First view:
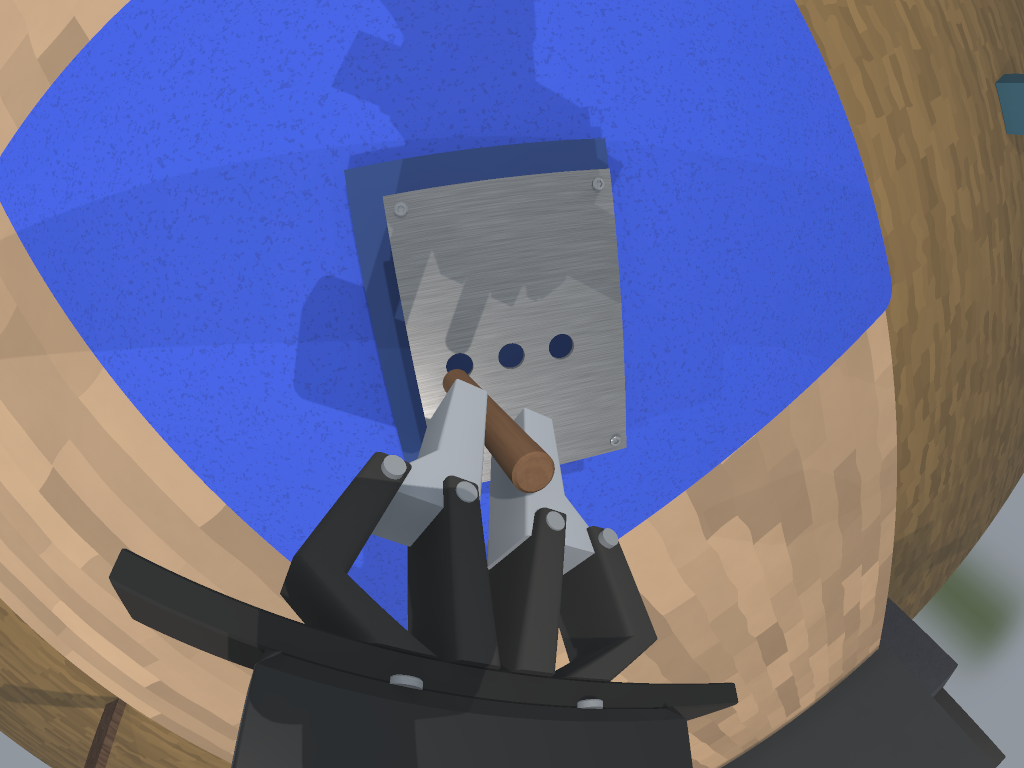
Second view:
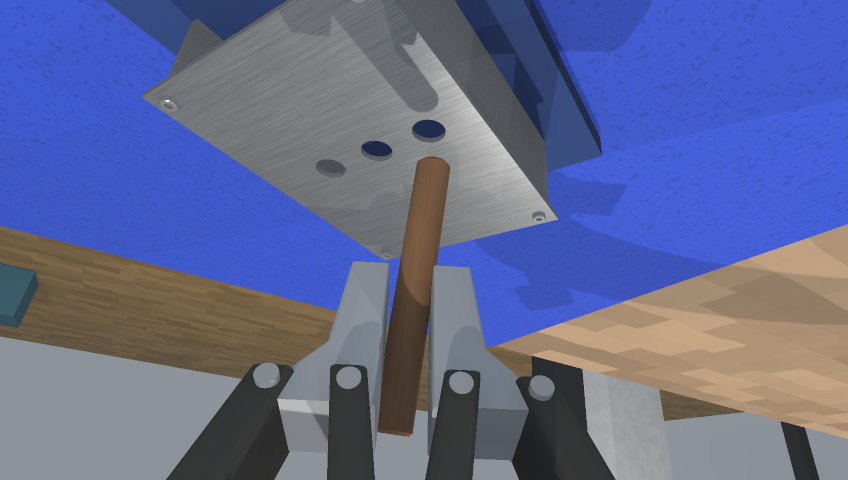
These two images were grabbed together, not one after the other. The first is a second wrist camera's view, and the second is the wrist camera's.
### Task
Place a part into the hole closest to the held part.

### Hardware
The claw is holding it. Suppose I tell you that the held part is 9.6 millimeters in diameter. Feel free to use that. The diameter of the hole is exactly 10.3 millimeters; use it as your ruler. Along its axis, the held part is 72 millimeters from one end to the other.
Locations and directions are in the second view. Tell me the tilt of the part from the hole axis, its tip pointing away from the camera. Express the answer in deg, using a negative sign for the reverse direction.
-7

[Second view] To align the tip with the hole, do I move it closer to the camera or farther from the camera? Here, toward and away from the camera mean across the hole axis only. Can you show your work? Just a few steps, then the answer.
The second view: tip at (433, 164), hole at (428, 131)
The first view: tip at (455, 382), hole at (459, 366)
Let g be the gap along the axis, d the offset away from the second view's camera, and s the offset to the right in the second view
s ≈ 2.2 mm
In the second view it looks 8.9 mm out along the axis: 0.76 g + 0.65 d - 0.01 s = 8.9
In the first view it looks 4.6 mm out along the axis: 0.34 g - 0.67 d - 0.66 s = 4.6
Solving: g = 13.6 mm, d = -2.1 mm
Answer: farther

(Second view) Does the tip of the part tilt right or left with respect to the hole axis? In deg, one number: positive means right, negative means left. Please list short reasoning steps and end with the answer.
Tip at (433, 164)
50 mm back along its center line: (406, 339)
If it were straight, that would be at (421, 334)
The difference has a component of 14.9 px left
At about 4.14 px/mm, that's 14.9 / 4.14 = 3.6 mm
Its tail end leans asin(3.6 / 50) = 4° that way, so its tip points right
Answer: +4
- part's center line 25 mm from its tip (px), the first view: (474, 404)
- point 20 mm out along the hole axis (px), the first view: (466, 385)
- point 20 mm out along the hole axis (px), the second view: (424, 186)
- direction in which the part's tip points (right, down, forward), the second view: [0.14, -0.92, 0.36]
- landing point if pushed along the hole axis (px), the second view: (436, 127)
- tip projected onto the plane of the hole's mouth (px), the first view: (451, 369)
